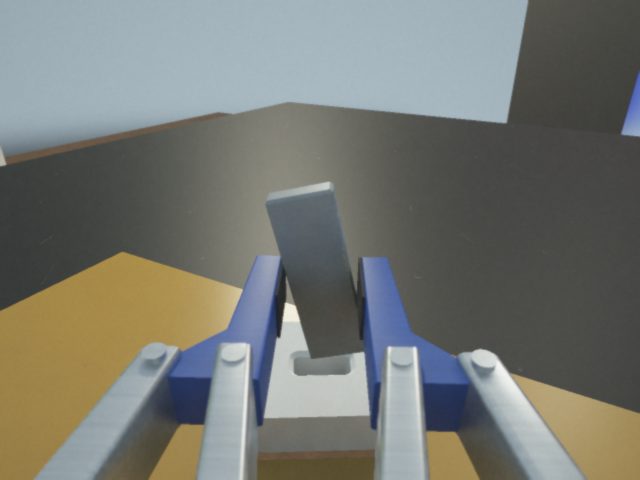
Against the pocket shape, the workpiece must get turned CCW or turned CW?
CCW
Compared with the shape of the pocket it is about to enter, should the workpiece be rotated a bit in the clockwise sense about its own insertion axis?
No
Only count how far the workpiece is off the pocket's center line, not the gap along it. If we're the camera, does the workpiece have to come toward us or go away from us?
away from us
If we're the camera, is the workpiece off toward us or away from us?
toward us
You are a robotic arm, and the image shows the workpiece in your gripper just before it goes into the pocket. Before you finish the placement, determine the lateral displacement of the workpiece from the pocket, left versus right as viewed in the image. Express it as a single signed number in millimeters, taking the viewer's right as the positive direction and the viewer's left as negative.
+5.2 mm
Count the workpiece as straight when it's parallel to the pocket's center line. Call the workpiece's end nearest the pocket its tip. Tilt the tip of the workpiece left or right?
Left
